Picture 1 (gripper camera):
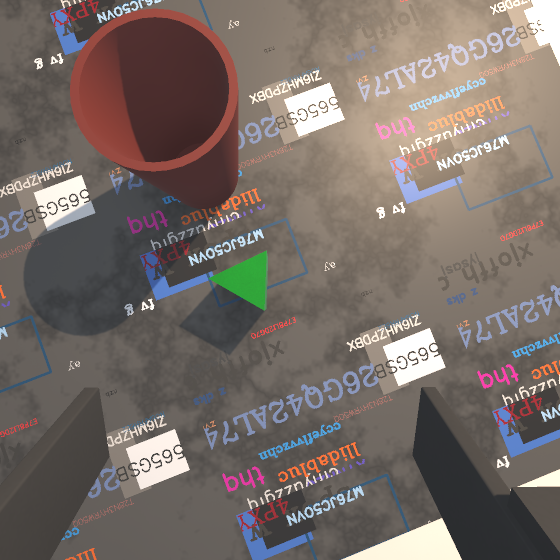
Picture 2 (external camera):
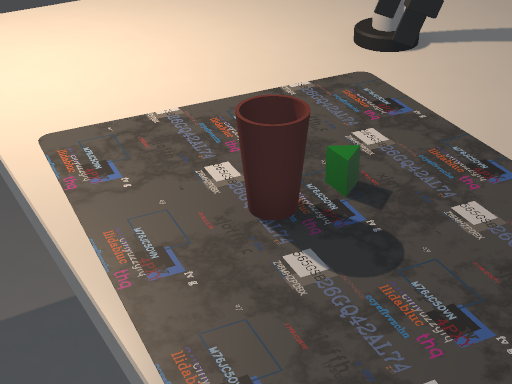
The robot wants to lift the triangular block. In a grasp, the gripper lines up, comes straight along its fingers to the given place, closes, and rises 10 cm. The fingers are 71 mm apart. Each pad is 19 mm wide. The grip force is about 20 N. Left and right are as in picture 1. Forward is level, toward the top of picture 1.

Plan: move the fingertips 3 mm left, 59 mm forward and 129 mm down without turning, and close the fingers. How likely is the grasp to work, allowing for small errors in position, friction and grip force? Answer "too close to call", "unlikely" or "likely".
too close to call

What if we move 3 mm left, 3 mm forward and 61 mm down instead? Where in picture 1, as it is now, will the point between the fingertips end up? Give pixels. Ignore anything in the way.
(258, 363)

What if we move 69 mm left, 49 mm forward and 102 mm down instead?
(133, 258)

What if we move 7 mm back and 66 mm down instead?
(267, 385)
